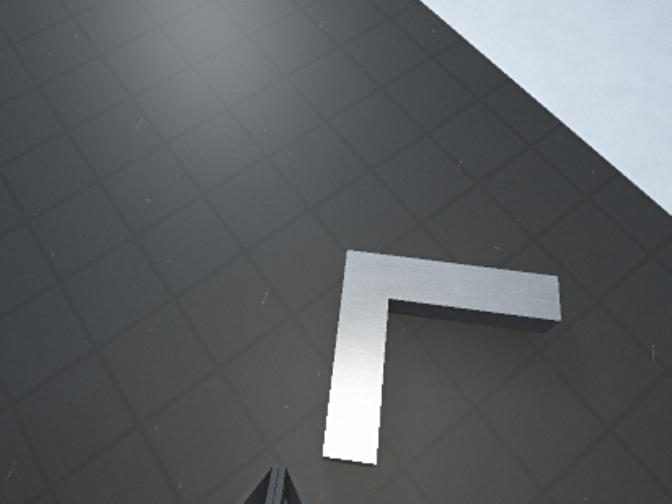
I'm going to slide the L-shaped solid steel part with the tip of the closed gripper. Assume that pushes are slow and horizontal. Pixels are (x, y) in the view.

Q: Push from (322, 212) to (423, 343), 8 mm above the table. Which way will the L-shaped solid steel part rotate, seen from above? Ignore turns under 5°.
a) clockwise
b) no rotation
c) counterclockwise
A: c
